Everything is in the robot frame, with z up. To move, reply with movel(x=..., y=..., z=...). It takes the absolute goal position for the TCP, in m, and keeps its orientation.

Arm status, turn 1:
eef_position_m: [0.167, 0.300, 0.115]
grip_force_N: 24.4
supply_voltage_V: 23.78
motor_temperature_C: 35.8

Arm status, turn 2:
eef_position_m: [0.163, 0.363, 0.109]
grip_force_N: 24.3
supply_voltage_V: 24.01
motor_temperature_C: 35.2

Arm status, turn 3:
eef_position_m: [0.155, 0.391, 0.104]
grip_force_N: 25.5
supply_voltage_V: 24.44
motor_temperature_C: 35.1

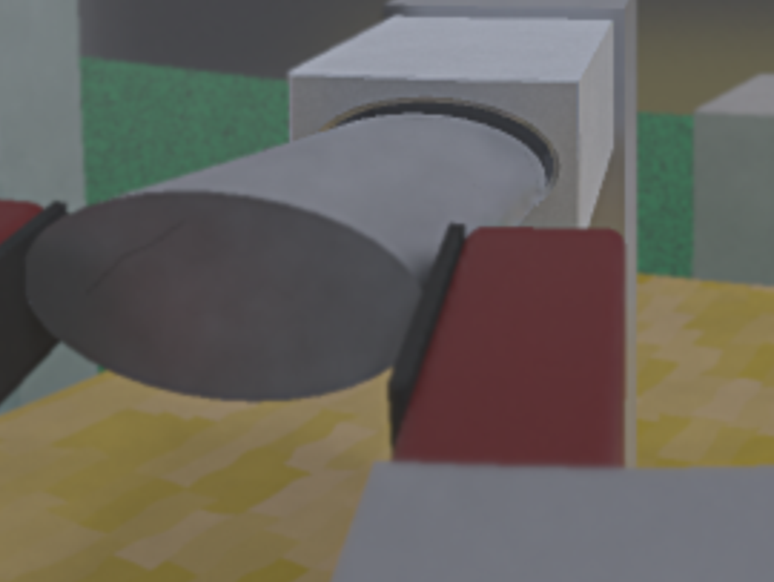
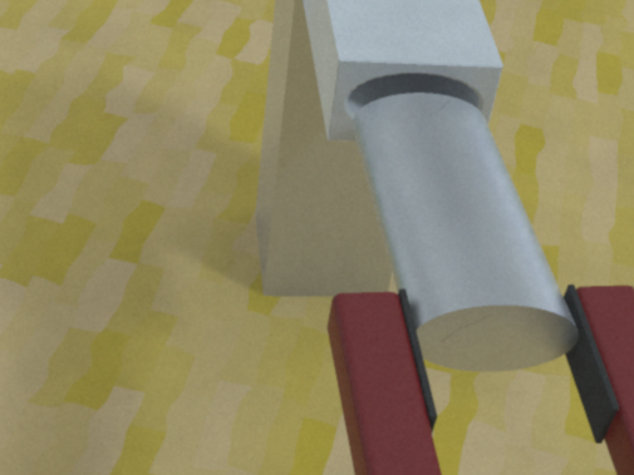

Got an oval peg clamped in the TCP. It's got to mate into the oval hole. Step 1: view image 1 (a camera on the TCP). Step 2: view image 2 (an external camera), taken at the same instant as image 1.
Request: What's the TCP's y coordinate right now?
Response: 0.391 m

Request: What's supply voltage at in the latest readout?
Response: 24.44 V
